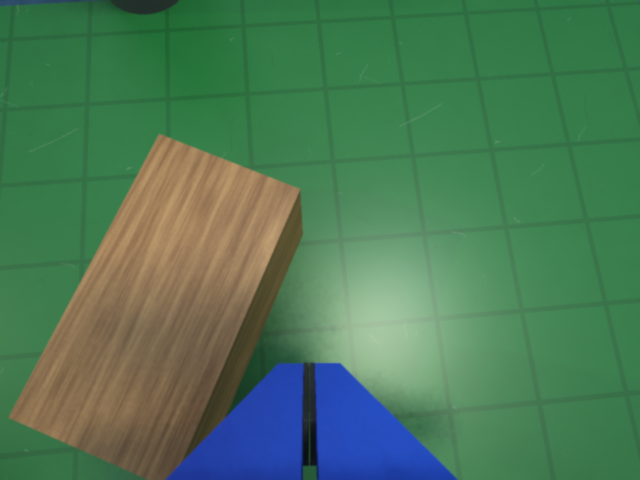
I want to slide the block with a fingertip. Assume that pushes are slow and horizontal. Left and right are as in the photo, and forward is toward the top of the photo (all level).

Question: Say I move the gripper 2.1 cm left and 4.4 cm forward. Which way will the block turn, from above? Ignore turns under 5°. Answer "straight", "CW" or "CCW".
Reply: CCW

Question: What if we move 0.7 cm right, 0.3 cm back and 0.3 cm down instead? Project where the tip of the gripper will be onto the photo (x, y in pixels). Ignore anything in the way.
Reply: (332, 389)

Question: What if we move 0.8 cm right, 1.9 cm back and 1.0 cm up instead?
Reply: (339, 466)
